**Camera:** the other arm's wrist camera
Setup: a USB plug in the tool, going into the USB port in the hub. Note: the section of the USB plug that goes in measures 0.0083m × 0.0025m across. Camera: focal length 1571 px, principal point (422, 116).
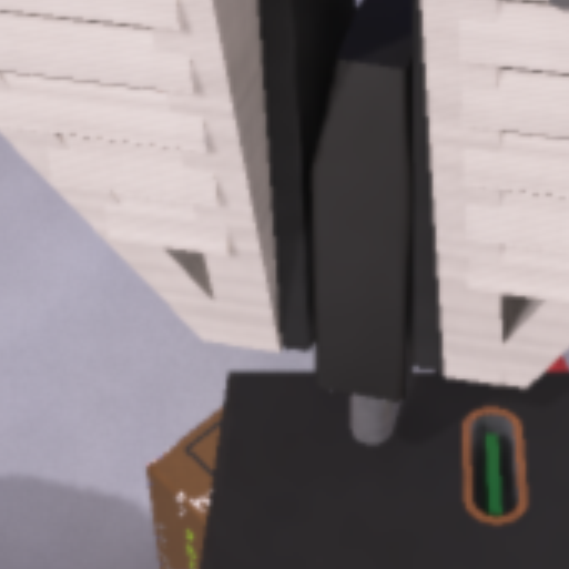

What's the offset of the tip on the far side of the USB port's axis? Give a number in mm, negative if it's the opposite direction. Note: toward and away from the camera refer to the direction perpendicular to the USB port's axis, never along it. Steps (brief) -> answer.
Tip at (382, 395), USB port at (494, 463)
Gap along the axis ≈ 2.8 mm
Pushed straight in, it lands at (383, 427)
Its miss has a component of 35.6 px farther from the camera
Scale that way ≈ 11.71 px/mm
Offset = 35.6 / 11.71 = 3.0 mm
Final answer: 3.0
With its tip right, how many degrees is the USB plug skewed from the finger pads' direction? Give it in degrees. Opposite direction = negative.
-3
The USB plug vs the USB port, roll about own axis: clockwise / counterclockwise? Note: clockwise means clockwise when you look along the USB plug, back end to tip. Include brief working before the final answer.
Across its tip, its midline runs from (363, 391) to (402, 398)
Matched to the USB port, that would run from (362, 394) to (402, 395)
So it's rolled about 12° clockwise
Final answer: Clockwise
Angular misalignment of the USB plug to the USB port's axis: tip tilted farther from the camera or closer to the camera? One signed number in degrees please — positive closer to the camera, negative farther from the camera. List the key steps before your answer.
Tip at (382, 395)
20 mm back along its center line: (388, 155)
If it were straight, that would be at (377, 134)
The difference has a component of 19.0 px closer to the camera
At about 10.54 px/mm, that's 19.0 / 10.54 = 1.8 mm
Its back end leans asin(1.8 / 20) = 5° that way, so its tip points farther from the camera
Final answer: -5
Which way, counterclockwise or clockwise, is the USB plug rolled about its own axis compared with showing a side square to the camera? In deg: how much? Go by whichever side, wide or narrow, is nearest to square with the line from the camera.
Clockwise, 12°
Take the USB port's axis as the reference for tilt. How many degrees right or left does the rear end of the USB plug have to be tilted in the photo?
2° left.
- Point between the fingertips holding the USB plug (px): (387, 291)
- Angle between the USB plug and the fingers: 6°
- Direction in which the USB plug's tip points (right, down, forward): [-0.03, 0.77, 0.64]
